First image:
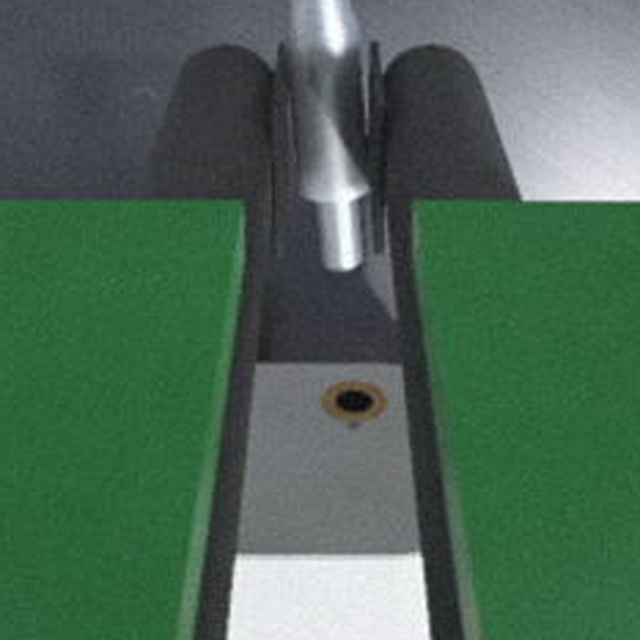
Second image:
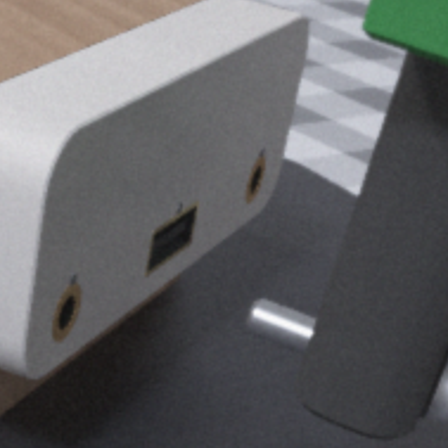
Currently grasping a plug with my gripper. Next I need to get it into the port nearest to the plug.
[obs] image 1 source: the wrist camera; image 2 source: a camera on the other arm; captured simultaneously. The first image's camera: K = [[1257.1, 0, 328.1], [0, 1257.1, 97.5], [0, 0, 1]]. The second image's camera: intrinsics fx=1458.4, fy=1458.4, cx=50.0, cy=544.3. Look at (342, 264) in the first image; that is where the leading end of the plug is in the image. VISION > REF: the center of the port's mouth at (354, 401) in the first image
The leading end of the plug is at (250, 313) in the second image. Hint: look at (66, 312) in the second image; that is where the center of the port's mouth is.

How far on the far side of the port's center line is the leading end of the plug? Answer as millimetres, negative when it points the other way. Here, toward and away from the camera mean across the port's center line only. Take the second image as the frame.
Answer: -2.0
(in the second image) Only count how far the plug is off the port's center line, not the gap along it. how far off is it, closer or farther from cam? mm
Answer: closer, 2.0 mm
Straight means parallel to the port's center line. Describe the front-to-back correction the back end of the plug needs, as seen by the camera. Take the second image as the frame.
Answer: Leaning toward the camera
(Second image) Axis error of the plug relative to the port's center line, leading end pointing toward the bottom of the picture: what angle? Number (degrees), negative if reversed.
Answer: -3
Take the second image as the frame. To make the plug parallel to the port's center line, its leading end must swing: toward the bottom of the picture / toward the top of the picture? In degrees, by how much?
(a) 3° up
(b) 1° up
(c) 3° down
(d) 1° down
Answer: c
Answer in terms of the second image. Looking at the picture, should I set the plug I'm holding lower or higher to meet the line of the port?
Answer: lower
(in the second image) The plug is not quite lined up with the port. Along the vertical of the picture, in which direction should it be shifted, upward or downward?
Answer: Downward
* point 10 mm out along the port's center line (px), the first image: (354, 344)
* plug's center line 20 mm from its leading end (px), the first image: (329, 121)
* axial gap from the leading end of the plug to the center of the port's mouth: 28.6 mm
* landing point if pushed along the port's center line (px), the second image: (79, 257)
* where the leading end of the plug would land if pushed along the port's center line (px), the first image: (341, 439)
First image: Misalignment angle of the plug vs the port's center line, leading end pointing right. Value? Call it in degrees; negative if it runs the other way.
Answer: 5
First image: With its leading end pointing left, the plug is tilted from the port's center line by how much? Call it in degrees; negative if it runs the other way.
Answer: -5
